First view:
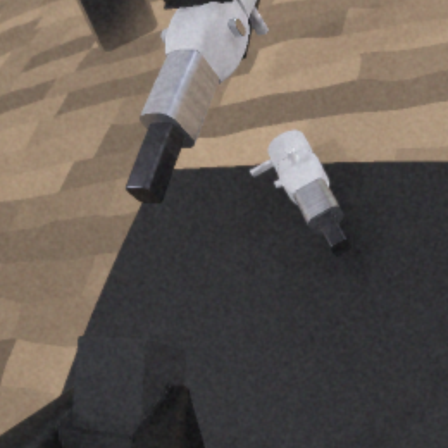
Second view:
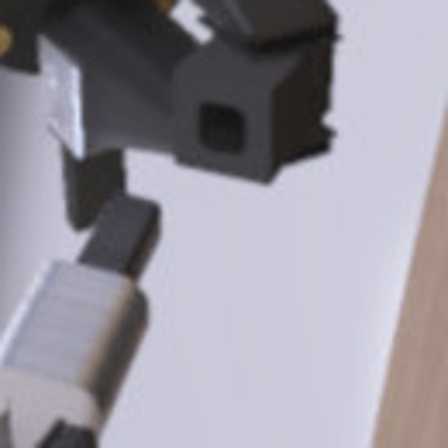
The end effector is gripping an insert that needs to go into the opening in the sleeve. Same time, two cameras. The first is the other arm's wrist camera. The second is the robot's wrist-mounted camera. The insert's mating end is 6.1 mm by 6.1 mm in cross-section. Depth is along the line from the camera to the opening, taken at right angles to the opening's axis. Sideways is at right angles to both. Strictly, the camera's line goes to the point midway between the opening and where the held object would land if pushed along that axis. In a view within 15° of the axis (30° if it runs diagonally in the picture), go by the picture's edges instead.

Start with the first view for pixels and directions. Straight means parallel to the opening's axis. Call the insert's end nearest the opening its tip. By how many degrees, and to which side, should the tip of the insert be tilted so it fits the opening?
9° to the right
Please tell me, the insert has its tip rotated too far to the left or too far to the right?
Too far to the left.
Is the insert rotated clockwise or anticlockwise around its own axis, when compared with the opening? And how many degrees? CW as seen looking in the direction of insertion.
Clockwise, 8°
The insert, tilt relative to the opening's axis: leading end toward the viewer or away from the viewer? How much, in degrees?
Toward, 3°
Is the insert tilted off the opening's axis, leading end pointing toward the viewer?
Yes
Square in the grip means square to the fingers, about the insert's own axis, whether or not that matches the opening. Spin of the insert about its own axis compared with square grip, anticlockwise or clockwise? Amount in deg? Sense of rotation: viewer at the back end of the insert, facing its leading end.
Clockwise, 18°
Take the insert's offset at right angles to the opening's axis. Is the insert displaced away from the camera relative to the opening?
Yes
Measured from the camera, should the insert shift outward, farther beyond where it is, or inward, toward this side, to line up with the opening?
Inward
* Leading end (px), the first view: (143, 195)
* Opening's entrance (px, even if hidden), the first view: (133, 343)
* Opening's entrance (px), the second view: (221, 129)
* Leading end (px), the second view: (137, 216)
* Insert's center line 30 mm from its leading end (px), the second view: (36, 418)
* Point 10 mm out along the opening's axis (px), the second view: (187, 165)
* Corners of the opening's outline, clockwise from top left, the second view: (197, 99), (245, 109), (245, 158), (197, 147)
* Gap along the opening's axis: 26.8 mm
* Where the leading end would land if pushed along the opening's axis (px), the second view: (235, 109)
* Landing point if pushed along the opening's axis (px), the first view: (124, 344)
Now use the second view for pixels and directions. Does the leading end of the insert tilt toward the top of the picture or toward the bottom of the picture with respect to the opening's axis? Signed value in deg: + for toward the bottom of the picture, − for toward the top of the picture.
-10
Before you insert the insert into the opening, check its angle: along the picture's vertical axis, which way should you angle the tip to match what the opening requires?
Down
